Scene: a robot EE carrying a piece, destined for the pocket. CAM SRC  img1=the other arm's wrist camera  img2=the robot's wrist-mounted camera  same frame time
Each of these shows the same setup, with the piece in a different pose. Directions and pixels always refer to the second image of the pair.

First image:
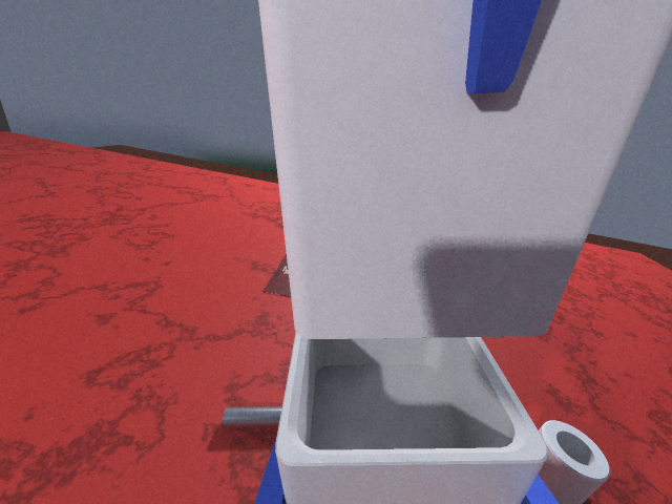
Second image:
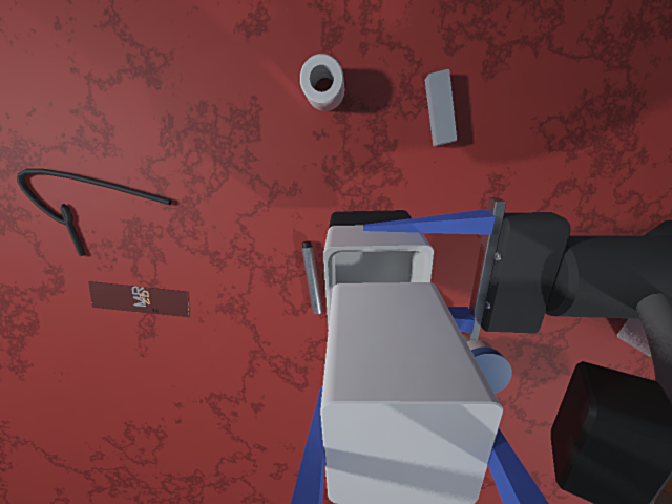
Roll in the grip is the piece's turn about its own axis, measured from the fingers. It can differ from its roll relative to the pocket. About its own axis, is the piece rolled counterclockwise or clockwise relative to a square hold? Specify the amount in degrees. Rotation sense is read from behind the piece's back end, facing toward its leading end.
0 degrees

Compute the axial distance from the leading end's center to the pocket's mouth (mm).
29 mm

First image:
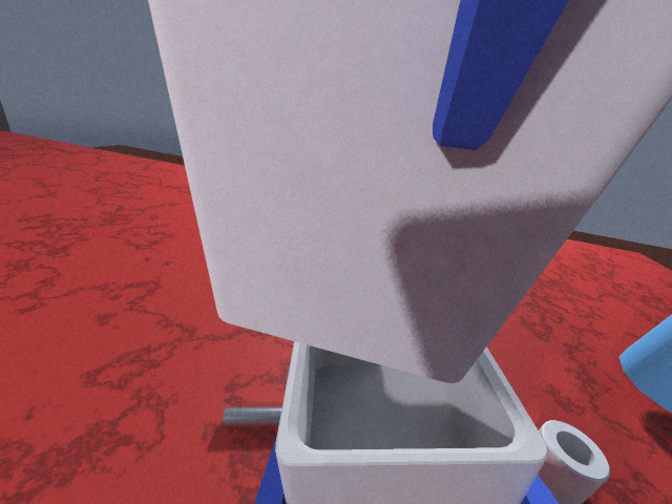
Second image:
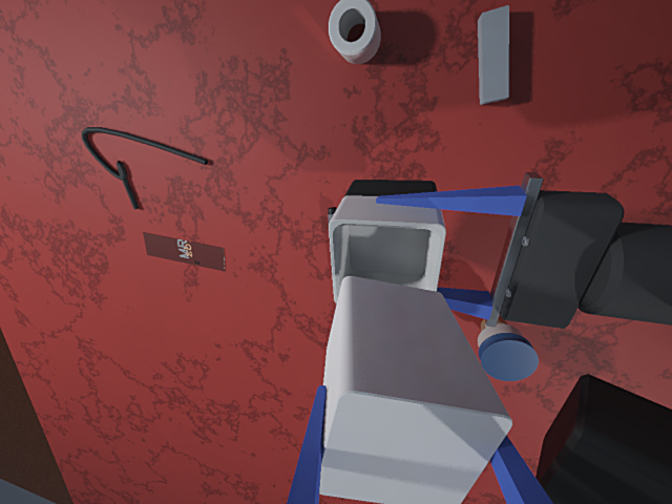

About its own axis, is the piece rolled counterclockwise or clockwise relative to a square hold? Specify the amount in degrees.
Clockwise, 13 degrees

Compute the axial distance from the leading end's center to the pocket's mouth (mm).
31 mm

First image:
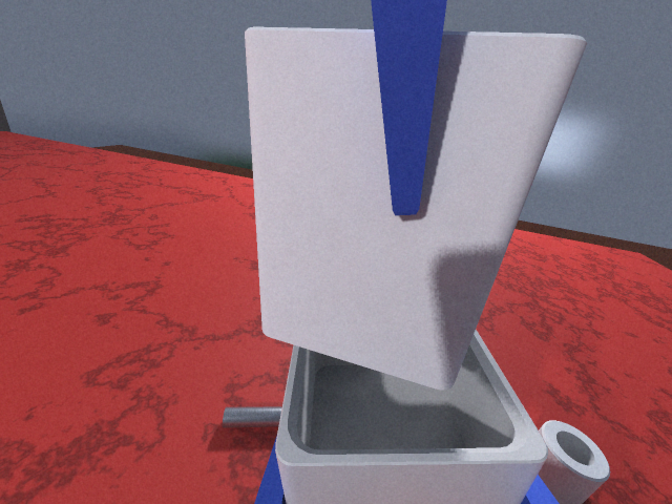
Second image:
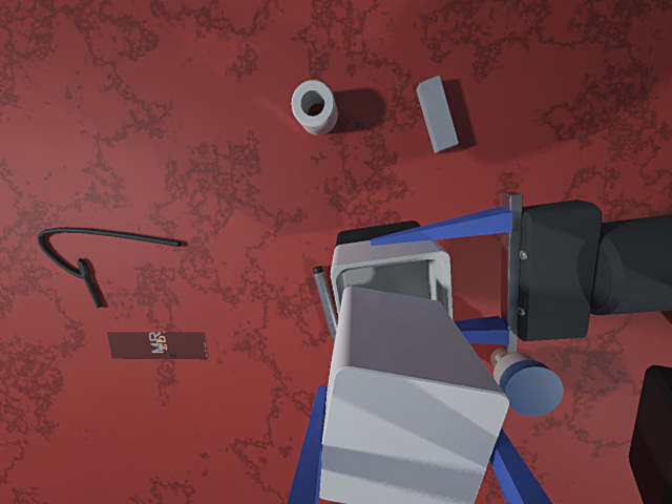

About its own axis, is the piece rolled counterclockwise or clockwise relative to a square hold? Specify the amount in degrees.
Clockwise, 10 degrees

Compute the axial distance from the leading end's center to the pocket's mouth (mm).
13 mm

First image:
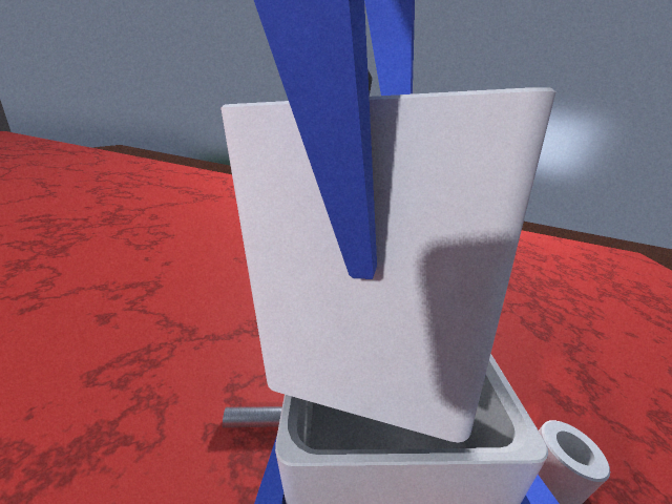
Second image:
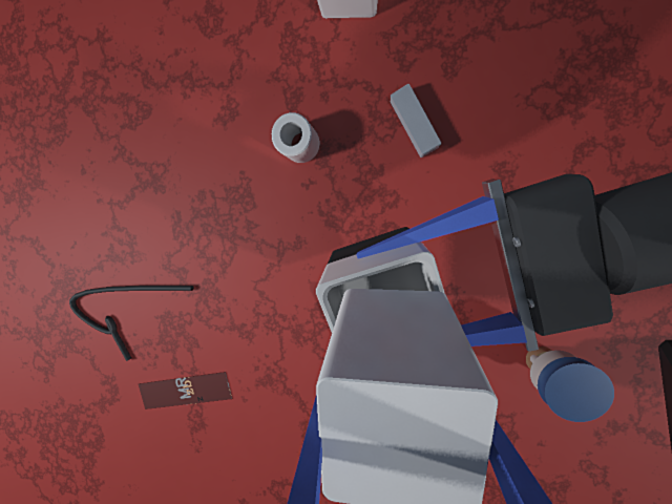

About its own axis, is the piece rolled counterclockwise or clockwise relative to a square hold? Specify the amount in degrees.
0 degrees

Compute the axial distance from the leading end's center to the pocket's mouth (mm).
4 mm

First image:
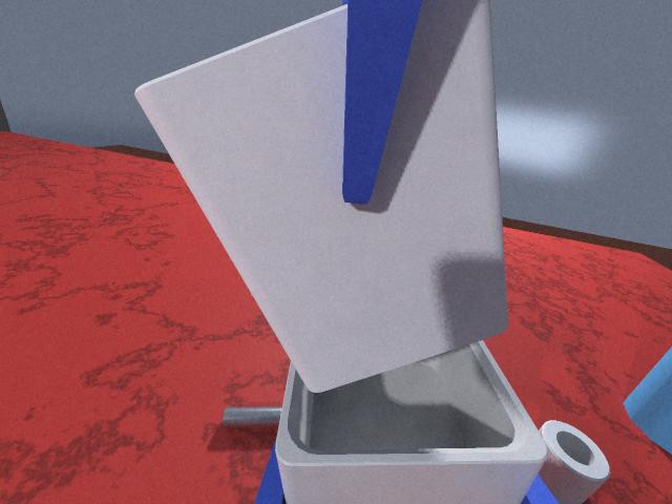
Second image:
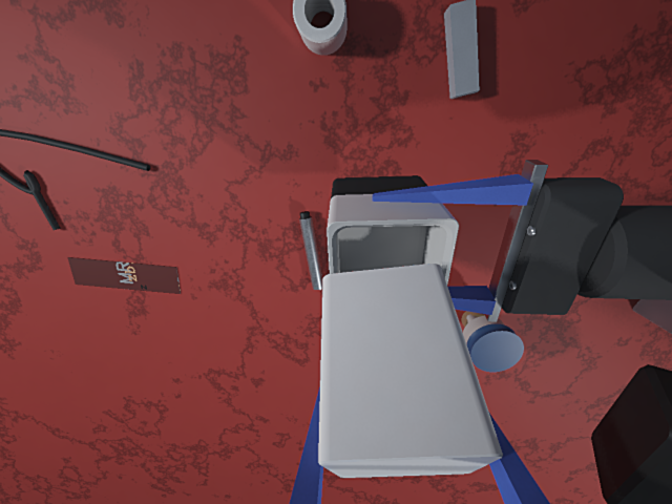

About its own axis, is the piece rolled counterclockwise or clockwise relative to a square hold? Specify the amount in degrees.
Counterclockwise, 6 degrees

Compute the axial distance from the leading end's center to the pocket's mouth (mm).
16 mm
